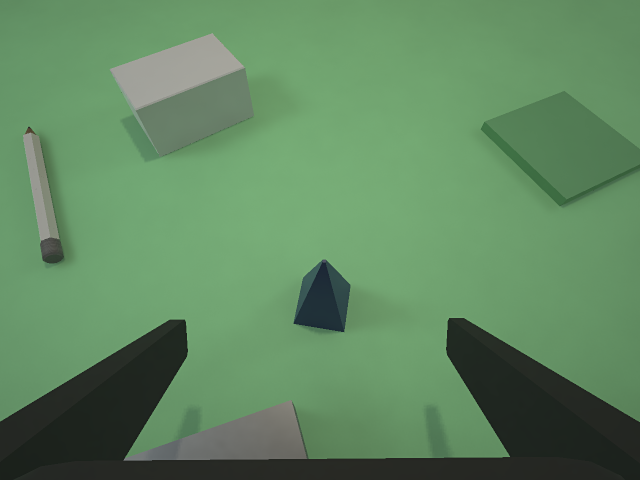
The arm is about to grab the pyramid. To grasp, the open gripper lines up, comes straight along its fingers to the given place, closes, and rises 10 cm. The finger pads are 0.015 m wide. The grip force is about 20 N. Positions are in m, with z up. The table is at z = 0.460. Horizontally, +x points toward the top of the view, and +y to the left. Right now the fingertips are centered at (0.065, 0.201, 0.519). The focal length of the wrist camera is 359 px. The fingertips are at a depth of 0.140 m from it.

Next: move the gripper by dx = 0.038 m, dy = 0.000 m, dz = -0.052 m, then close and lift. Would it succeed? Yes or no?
Yes
